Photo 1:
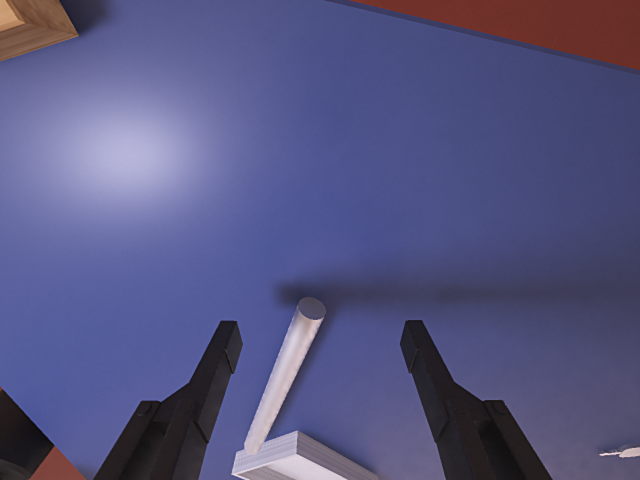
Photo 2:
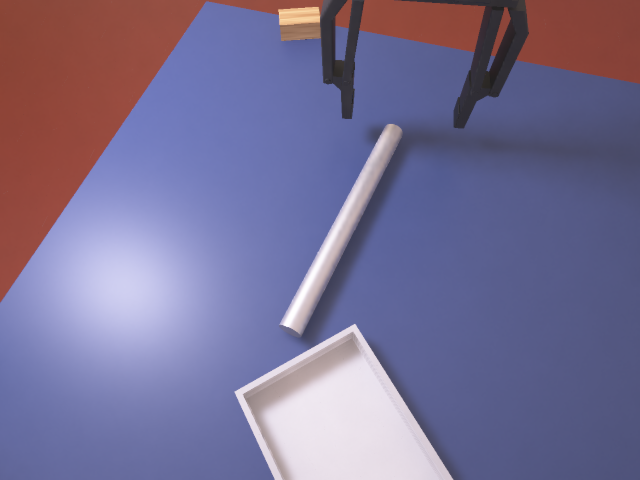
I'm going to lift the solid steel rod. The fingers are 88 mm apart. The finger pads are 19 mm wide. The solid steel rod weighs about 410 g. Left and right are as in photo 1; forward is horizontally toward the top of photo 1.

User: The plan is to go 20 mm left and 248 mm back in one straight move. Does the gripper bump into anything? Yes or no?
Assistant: No
